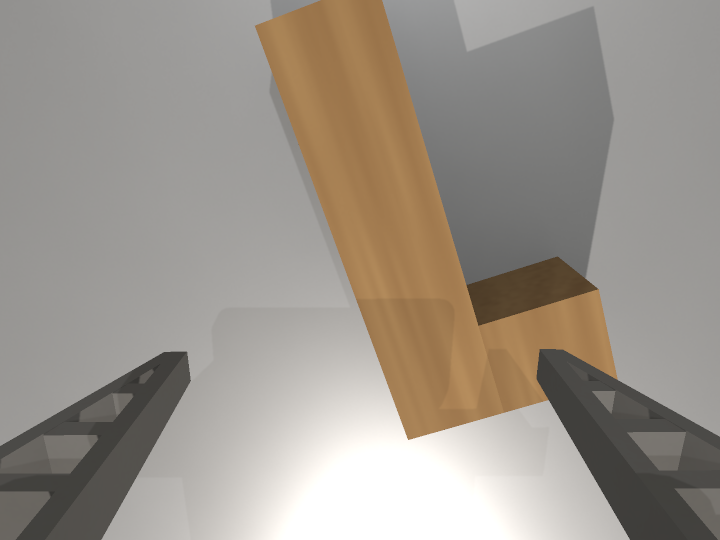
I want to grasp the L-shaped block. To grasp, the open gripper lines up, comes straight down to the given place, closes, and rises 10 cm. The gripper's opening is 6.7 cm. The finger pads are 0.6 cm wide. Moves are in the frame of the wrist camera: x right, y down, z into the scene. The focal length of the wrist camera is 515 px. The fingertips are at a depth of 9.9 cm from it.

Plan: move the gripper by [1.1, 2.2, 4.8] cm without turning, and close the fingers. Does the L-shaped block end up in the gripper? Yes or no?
No
